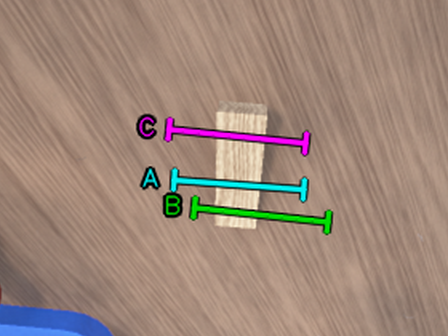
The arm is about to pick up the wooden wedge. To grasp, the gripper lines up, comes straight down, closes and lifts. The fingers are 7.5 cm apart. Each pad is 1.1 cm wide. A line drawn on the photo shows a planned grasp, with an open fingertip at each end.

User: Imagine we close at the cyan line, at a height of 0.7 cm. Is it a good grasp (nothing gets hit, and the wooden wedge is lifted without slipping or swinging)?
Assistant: Yes.
